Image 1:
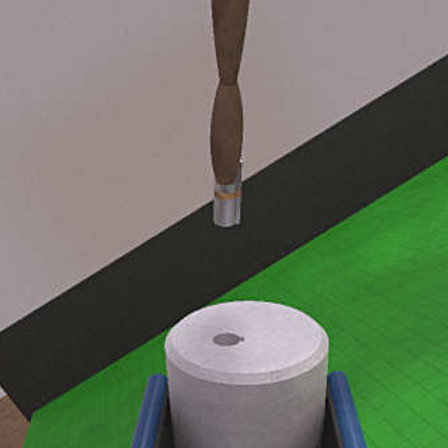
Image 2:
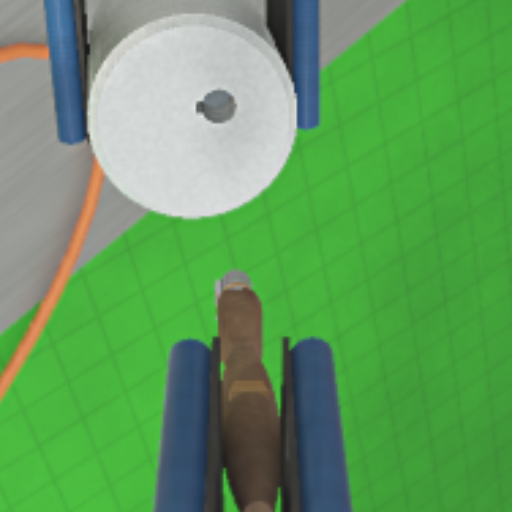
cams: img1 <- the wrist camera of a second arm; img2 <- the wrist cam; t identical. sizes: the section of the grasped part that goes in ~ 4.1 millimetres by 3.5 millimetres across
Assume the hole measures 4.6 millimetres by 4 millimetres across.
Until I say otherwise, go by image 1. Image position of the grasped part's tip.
[224, 221]
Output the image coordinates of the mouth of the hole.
[226, 339]
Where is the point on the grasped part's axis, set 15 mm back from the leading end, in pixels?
[227, 122]
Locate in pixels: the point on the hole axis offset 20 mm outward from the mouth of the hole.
[221, 202]
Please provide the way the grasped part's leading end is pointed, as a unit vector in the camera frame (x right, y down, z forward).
[-0.04, 0.78, 0.62]
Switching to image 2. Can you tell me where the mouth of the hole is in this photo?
[218, 106]
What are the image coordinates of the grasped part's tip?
[235, 284]
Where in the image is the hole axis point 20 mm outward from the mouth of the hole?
[235, 165]
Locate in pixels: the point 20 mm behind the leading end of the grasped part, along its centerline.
[242, 353]
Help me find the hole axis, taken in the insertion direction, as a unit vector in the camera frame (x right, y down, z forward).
[-0.11, -0.45, 0.89]
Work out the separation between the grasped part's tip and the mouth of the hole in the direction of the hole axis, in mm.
11.6
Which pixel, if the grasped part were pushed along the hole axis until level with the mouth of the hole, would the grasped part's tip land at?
[226, 243]
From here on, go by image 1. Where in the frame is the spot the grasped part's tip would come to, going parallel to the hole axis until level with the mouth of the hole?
[227, 290]
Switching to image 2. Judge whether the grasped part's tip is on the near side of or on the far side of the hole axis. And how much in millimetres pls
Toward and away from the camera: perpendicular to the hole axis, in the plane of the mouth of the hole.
16.6 mm to the far side
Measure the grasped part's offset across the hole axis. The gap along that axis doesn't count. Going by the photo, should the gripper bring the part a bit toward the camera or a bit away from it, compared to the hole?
A bit toward the camera, 16.6 mm.
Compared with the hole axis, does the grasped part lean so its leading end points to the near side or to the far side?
far side
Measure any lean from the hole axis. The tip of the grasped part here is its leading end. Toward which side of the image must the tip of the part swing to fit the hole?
Left
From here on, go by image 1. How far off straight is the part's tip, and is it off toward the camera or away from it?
5.4°, away from the camera
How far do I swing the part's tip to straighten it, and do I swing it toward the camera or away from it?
5.4°, toward the camera
